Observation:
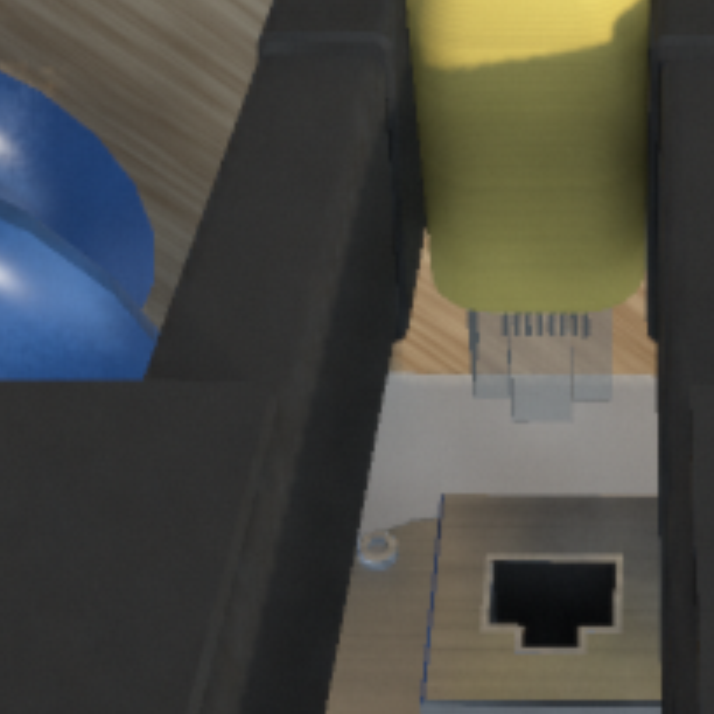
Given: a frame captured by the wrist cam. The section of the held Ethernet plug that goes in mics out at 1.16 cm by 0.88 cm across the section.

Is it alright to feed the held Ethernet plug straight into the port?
Yes. It's lined up and straight, so slide it straight in.
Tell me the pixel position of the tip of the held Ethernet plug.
[544, 370]
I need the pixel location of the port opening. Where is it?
[552, 593]
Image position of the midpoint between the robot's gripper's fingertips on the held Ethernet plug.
[537, 68]
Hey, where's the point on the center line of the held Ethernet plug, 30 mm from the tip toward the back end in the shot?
[534, 114]
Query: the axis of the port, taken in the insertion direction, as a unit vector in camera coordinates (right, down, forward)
[-0.01, 0.78, 0.62]
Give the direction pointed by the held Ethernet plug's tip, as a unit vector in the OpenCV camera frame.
[-0.01, 0.78, 0.62]
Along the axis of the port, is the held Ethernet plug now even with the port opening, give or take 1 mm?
no
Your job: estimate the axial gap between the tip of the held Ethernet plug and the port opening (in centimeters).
3.33 cm
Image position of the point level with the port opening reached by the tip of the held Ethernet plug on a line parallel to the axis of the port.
[551, 592]
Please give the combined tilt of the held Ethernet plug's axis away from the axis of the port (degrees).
0 degrees
